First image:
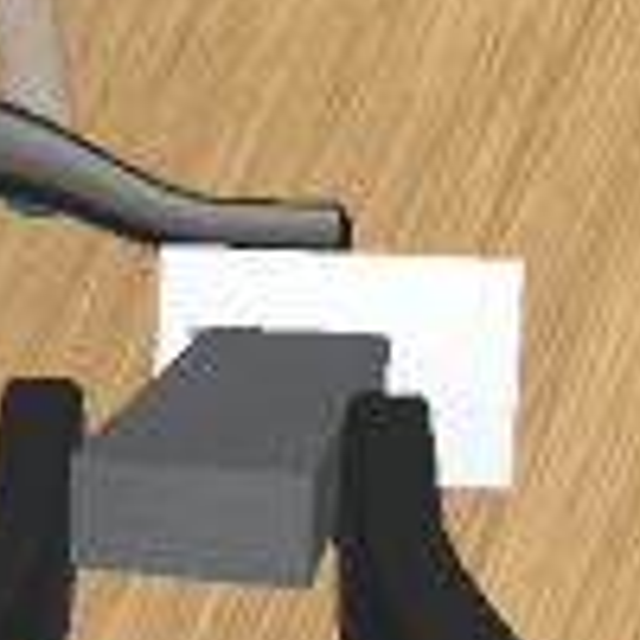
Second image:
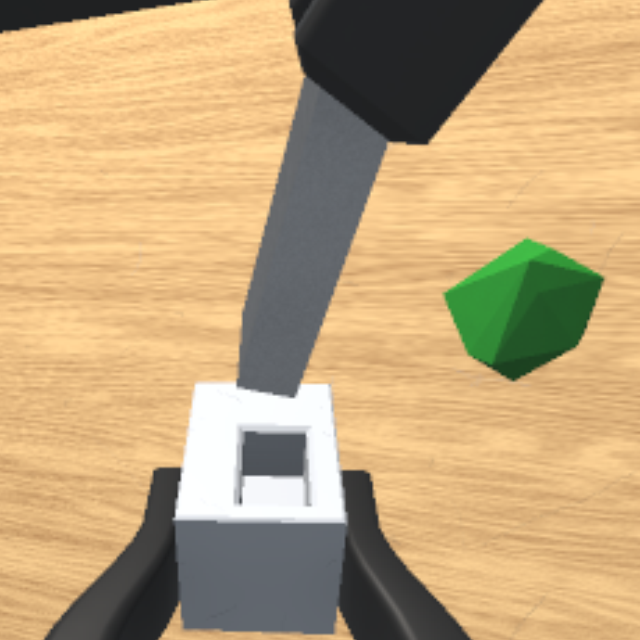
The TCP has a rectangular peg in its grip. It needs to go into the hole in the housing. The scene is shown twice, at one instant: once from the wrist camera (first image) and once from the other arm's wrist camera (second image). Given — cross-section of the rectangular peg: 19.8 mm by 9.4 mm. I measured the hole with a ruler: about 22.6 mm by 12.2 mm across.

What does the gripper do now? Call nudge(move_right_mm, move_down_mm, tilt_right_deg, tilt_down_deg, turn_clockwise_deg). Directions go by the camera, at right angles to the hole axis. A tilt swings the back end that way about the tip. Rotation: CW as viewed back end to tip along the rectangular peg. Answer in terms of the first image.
nudge(-0.9, 1.8, 11, -12, 0)
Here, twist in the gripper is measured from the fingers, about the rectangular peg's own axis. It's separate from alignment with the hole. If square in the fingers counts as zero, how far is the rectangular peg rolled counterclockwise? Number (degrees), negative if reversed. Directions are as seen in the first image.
1
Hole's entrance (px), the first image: [282, 386]
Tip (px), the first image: [298, 371]
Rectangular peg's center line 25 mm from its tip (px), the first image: [259, 424]
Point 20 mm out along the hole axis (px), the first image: [288, 387]
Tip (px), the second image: [267, 352]
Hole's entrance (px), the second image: [275, 462]
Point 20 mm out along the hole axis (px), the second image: [278, 364]
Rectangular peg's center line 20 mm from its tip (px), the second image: [300, 245]
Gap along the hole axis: 21.8 mm
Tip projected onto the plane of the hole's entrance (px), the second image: [265, 459]
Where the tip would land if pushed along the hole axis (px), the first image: [289, 372]
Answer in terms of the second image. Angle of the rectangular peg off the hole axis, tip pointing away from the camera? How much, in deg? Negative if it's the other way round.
11
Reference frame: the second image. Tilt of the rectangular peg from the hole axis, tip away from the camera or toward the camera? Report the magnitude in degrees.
11° away
